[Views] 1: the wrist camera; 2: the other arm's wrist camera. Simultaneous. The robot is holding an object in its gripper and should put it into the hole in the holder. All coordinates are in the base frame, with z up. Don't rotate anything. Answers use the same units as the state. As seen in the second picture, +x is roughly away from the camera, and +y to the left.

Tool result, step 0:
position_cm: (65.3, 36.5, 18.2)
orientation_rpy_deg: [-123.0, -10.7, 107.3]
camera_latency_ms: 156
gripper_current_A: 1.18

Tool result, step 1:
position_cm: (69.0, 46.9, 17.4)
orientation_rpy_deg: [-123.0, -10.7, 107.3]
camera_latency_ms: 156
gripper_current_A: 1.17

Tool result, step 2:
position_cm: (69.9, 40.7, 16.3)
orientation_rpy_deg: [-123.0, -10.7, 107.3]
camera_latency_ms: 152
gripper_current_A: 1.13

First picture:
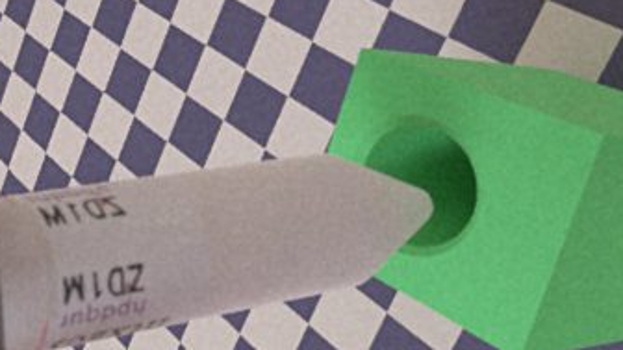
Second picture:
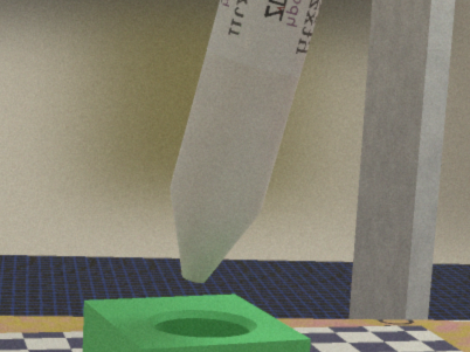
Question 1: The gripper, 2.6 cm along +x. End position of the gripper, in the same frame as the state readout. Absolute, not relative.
(72.5, 40.7, 16.3)

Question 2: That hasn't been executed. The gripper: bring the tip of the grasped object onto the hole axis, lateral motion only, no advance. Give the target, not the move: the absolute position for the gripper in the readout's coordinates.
(69.2, 40.5, 16.3)

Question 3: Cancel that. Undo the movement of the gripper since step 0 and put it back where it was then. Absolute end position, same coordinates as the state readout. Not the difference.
(65.3, 36.5, 18.2)
